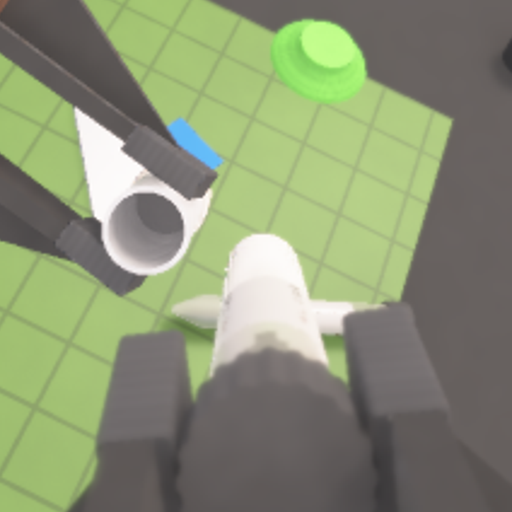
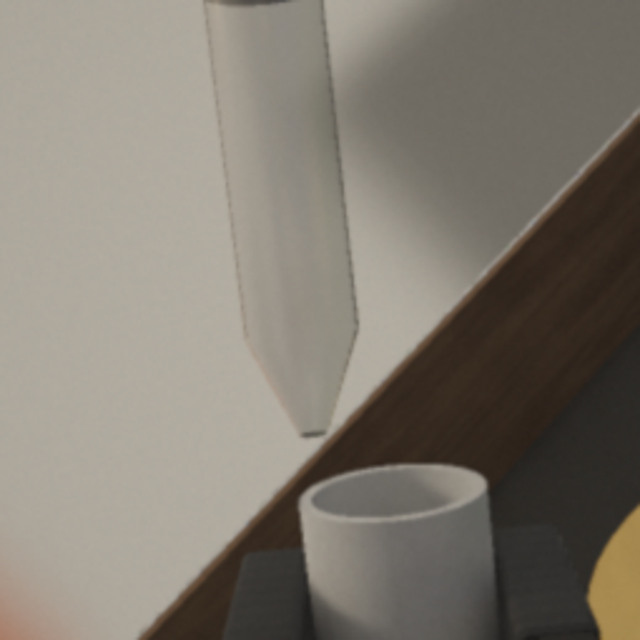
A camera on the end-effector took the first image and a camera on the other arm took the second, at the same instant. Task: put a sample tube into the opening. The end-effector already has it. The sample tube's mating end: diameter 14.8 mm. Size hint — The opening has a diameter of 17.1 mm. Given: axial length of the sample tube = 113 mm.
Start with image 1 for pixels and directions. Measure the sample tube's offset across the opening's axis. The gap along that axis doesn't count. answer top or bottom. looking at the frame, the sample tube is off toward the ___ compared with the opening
bottom
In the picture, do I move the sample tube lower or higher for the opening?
Move it higher in the picture.
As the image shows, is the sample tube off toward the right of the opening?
Yes
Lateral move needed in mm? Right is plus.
-25 mm
